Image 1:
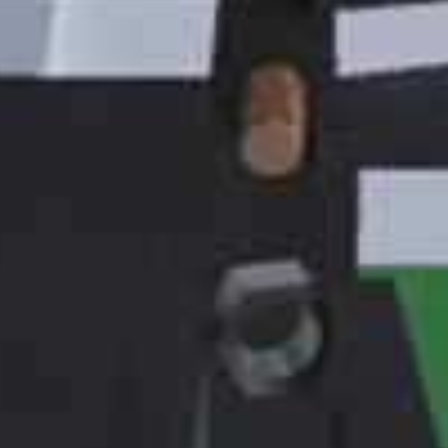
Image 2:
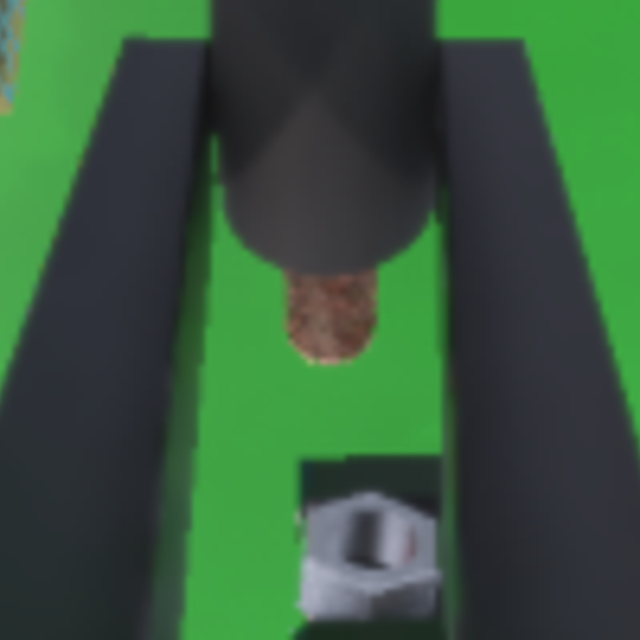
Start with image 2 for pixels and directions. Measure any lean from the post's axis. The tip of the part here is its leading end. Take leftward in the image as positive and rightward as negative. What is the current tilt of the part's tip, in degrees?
-7°

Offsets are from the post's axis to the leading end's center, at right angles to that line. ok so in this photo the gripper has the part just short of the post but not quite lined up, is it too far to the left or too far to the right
too far to the right

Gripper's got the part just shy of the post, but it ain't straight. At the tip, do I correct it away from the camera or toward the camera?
Toward

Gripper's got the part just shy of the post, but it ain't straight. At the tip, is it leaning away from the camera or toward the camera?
Away
